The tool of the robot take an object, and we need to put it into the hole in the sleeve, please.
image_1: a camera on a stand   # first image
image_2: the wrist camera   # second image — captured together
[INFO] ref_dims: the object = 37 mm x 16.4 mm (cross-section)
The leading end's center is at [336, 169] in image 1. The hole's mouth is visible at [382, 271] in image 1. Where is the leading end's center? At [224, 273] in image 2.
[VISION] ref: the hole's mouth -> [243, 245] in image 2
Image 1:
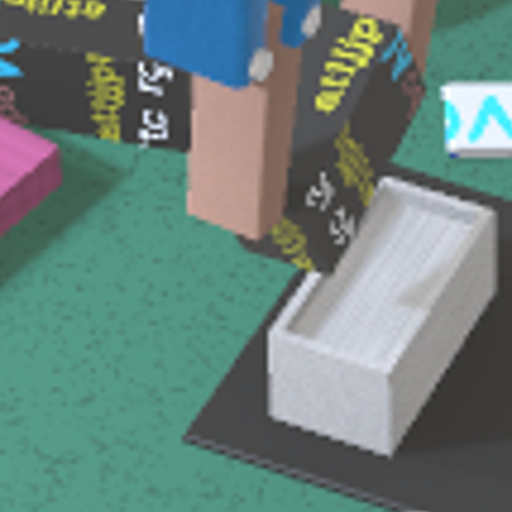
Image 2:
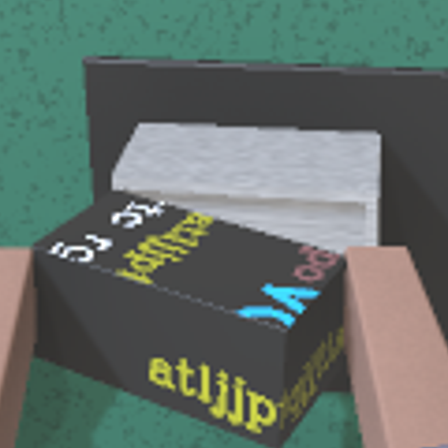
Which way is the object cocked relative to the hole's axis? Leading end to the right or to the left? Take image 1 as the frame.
Right
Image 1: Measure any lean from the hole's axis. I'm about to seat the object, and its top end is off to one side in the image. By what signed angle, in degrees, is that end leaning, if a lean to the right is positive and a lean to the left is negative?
-14°
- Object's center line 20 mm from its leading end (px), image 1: [303, 105]
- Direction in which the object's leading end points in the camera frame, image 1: [0.13, 0.45, 0.88]
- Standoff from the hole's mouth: 20 mm
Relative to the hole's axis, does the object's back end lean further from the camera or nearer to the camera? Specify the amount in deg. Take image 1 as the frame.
Nearer, 15 degrees
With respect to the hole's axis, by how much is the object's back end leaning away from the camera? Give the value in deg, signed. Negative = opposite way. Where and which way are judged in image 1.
-15
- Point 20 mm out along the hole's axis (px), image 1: [380, 183]
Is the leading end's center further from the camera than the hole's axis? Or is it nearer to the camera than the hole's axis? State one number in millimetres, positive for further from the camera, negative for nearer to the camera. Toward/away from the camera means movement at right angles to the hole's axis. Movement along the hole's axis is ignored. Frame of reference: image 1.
4
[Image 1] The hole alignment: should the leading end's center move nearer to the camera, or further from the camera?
Nearer
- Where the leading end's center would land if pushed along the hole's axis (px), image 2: [243, 201]
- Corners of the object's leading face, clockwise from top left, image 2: [115, 188], [350, 256], [341, 366], [113, 288]
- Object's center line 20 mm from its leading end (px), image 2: [149, 343]
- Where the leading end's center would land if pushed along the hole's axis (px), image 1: [339, 256]
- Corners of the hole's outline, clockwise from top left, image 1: [383, 184], [479, 214], [382, 362], [282, 330]
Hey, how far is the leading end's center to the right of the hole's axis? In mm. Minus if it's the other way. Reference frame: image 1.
-7
